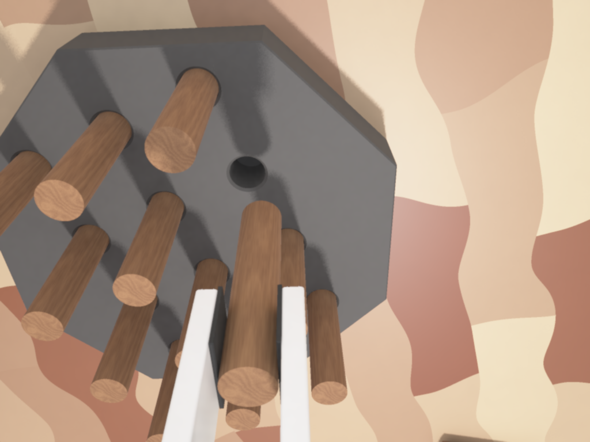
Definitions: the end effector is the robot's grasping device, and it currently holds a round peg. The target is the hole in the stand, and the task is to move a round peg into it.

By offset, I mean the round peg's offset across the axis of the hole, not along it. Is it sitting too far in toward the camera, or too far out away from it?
Too far out away from it

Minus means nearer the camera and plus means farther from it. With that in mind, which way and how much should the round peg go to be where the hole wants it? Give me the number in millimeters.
-0.9 mm

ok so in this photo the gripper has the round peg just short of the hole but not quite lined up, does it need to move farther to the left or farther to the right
farther to the left

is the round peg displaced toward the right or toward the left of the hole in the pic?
toward the right

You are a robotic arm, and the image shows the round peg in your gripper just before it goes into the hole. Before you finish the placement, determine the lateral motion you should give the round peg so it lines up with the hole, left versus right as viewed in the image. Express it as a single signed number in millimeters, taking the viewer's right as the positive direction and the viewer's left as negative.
-6.9 mm
